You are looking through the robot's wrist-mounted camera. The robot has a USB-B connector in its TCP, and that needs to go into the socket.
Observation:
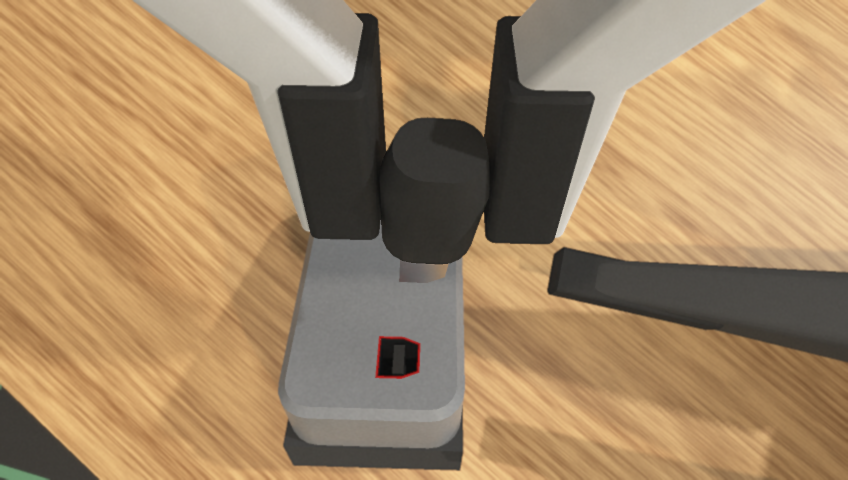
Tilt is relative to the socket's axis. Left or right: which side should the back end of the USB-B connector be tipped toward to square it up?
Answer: Left

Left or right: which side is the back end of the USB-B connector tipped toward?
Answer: Right

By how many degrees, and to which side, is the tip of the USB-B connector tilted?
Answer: 2° to the left

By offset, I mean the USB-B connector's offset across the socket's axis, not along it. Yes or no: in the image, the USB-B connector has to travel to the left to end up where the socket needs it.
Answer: Yes

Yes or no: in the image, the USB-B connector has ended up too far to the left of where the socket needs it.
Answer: No

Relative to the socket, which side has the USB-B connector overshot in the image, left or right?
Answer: Right

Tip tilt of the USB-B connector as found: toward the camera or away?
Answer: As found, the tip is tilted 18° away from the camera.

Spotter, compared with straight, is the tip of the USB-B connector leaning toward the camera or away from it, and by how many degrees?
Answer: Away from the camera, 18°

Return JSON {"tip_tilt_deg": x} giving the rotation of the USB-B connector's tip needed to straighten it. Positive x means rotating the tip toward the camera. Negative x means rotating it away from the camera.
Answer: {"tip_tilt_deg": 18}

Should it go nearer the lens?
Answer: Yes

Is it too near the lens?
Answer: No
